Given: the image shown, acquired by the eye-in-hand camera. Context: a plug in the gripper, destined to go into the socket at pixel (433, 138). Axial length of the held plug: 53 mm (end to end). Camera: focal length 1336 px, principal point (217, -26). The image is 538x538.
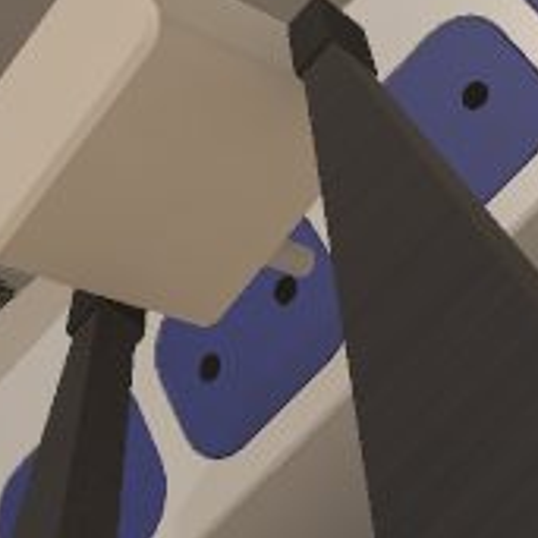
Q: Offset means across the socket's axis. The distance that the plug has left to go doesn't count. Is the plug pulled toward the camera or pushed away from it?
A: pulled
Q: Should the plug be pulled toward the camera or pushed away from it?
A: pushed
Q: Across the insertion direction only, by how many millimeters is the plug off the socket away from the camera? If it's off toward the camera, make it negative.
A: -8.9 mm
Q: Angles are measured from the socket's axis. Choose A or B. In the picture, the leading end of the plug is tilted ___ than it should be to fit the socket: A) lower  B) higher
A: B
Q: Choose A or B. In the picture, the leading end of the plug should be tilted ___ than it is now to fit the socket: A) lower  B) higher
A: A
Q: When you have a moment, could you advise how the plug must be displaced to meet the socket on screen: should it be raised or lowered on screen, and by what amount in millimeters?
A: Raised, 16.2 mm
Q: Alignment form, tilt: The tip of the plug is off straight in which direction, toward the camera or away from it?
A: The tip is off straight by 6° toward the camera.
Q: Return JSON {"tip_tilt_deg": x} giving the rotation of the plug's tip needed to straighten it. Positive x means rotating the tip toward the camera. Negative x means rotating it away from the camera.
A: {"tip_tilt_deg": -6}
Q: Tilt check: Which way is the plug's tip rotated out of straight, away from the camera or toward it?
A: The tip is rotated 6° toward the camera.
